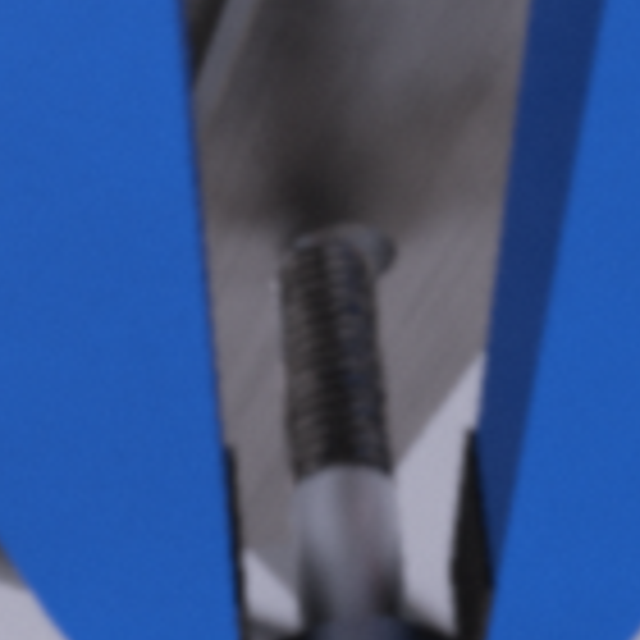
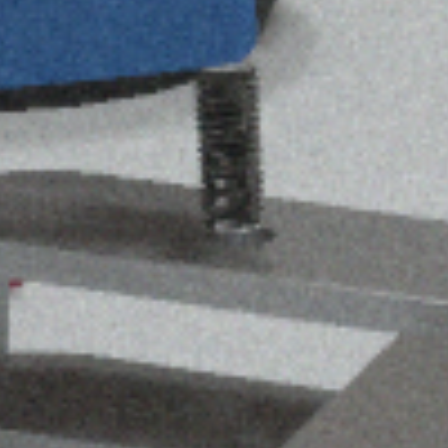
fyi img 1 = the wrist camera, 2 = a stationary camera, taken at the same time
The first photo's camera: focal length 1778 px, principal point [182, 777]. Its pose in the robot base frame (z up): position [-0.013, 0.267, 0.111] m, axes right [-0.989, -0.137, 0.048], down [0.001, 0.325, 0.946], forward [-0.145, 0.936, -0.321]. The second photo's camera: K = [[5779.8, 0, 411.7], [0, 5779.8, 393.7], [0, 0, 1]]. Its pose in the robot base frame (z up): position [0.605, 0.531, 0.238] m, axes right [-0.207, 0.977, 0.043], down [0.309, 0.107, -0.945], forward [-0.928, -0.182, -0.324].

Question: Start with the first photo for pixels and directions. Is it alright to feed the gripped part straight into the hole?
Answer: No. Tilt the gripped part's back end 5 degrees farther from the camera, pivoting on its tip. Move the gripped part 1.5 mm right and 0.8 mm farther from the camera. Then slide it straight in.
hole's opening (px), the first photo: [340, 258]
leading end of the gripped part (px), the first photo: [323, 272]
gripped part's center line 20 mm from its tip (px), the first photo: [342, 493]
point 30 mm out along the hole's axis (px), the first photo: [372, 612]
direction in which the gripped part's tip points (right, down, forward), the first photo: [-0.04, -0.92, 0.40]
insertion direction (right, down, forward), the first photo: [-0.05, -0.95, 0.32]
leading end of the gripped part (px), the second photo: [234, 224]
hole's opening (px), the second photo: [240, 234]
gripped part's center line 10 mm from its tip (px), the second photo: [229, 145]
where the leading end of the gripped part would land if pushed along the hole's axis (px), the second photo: [233, 237]
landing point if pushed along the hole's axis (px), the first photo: [321, 254]
